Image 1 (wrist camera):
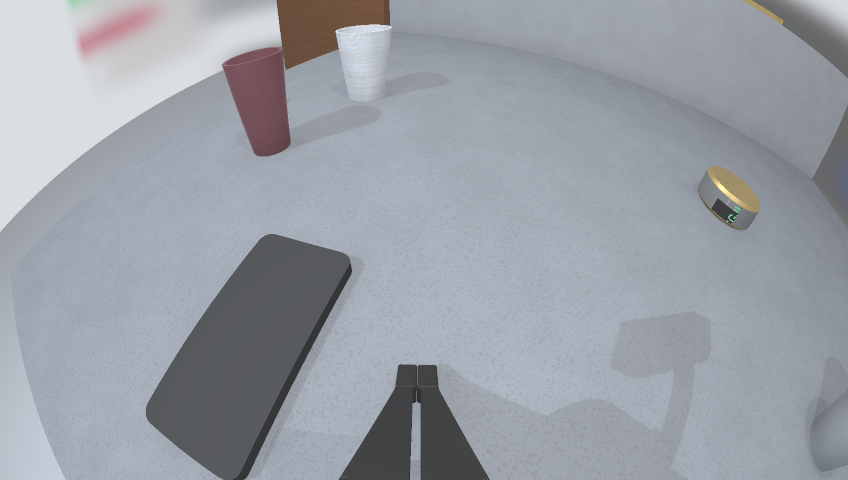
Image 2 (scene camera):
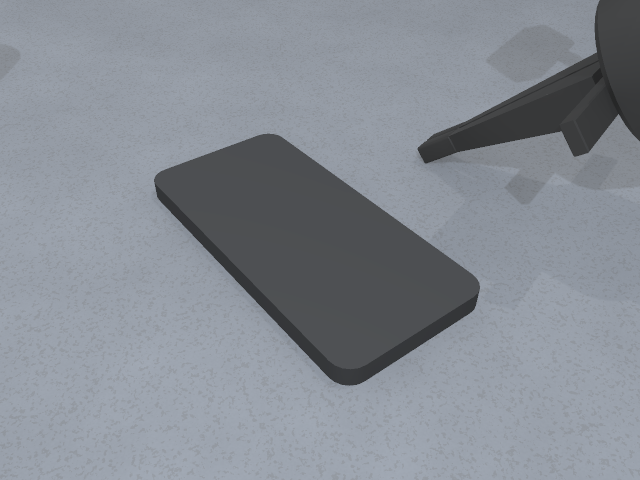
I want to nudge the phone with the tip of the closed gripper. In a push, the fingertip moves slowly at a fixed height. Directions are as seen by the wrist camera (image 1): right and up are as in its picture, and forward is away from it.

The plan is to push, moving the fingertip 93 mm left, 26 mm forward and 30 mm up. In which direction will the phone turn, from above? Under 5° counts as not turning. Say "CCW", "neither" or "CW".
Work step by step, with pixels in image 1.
The push goes from (417, 372) to (267, 301).
In image 1, it goes mostly left.
The center of mass is at (247, 339).
The push's line passes above the center of mass.
Pushing left, above the center of mass, turns it counterclockwise.
Answer: CCW
